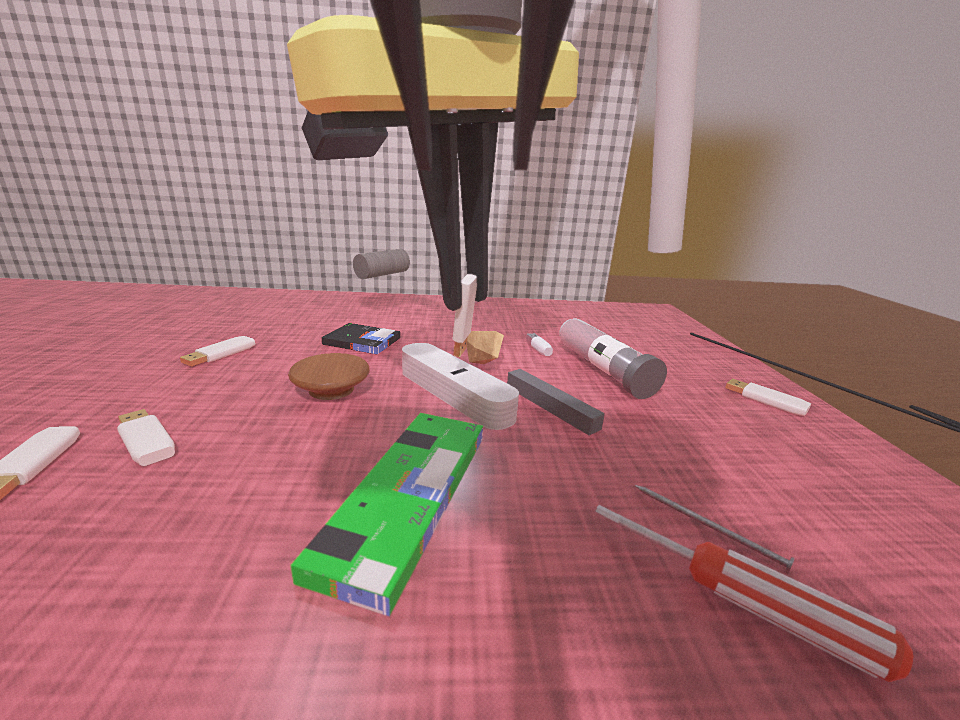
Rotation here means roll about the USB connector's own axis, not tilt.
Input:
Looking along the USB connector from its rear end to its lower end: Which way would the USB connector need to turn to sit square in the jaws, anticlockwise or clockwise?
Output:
clockwise

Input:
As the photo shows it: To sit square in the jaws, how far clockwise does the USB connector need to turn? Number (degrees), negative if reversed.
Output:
28.7

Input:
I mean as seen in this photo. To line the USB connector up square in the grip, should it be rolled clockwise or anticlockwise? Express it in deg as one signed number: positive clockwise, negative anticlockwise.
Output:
28.7

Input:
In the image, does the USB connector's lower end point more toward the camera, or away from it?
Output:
away
